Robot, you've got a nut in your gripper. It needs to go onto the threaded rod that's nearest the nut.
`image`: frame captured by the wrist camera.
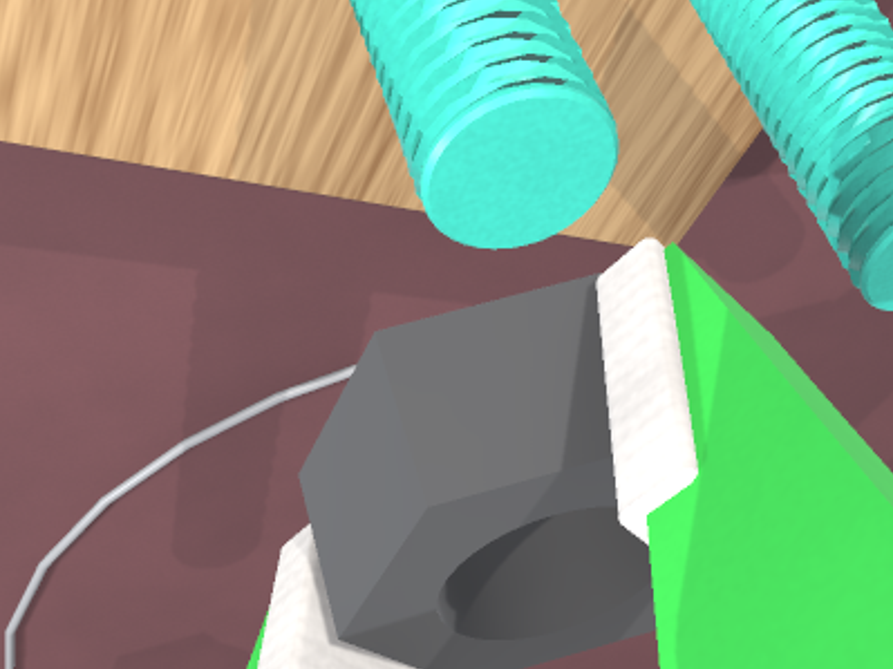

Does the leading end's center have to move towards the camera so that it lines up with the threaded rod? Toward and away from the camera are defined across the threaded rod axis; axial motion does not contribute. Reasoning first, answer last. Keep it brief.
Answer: Leading end at (499, 417), threaded rod at (522, 177)
Gap along the axis ≈ 20.2 mm
Pushed straight on, it lands at (442, 256)
Its miss has a component of 43.0 px away from the camera
Scale that way ≈ 7.34 px/mm
Offset = 43.0 / 7.34 = 5.9 mm
So: yes

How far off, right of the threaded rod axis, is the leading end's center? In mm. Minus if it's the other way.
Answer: -9.8

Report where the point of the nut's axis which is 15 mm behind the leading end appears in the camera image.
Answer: (549, 557)

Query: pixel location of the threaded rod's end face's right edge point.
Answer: (613, 140)

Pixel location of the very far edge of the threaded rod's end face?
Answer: (543, 239)

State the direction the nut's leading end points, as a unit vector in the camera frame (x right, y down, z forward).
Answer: [-0.27, -0.81, 0.51]

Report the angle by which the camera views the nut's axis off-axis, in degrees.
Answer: 55°

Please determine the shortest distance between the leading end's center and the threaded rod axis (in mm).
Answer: 11.5 mm
